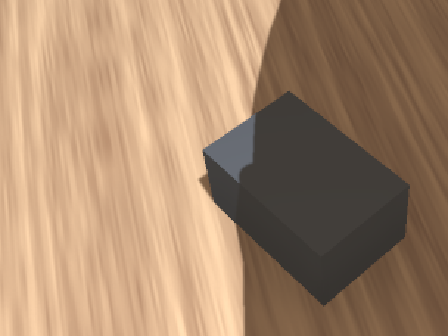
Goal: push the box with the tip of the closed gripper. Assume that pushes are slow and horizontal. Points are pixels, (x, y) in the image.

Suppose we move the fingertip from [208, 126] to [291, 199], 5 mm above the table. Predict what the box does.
It slides along with almost no turn.
